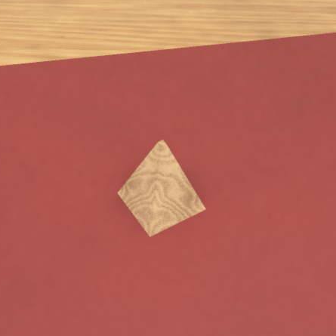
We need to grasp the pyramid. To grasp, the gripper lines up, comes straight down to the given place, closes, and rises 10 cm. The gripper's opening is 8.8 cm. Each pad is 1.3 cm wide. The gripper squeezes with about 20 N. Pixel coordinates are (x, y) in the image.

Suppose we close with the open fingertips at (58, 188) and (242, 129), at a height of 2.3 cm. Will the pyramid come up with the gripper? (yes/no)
yes
